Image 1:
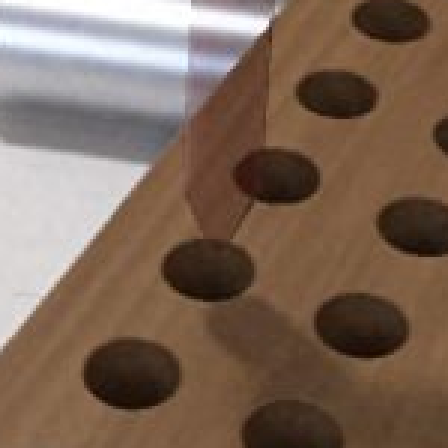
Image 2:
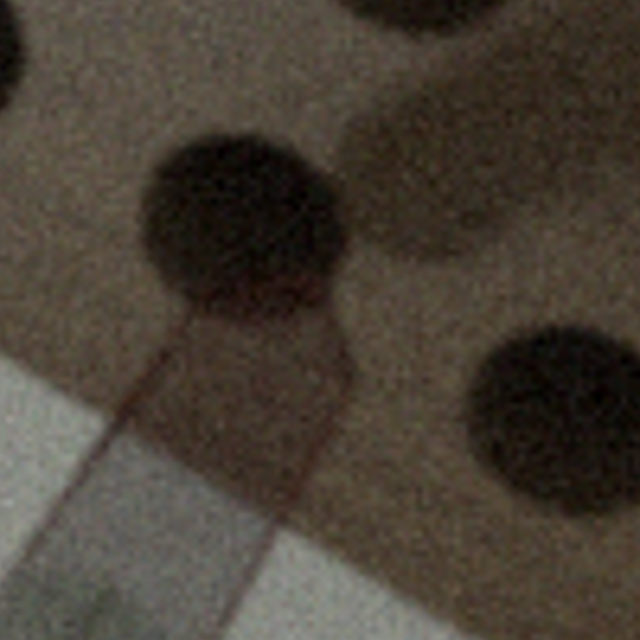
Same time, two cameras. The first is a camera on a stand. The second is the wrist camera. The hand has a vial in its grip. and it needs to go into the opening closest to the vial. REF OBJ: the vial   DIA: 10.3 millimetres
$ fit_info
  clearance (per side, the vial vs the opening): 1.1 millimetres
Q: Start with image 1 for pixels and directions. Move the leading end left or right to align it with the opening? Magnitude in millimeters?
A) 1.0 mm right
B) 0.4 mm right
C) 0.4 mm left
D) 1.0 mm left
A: D

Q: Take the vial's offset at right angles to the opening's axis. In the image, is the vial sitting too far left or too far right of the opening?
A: Right

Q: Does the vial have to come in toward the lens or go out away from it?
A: out

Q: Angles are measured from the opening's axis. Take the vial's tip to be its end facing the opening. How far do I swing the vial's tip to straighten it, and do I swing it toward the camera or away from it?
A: 4.3°, away from the camera

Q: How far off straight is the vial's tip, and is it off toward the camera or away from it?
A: 4.3°, toward the camera

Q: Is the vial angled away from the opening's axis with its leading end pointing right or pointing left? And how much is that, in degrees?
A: left, 0.1 degrees
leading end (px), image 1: (217, 244)
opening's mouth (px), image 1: (208, 267)
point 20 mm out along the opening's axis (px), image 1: (215, 149)
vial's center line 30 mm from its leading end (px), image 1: (229, 47)
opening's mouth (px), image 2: (242, 231)
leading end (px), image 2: (305, 293)
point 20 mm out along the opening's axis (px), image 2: (170, 382)
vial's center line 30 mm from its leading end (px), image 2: (150, 548)
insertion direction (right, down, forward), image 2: [0.32, -0.28, 0.91]
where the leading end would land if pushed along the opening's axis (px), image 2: (331, 230)
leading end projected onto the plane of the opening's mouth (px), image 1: (214, 295)
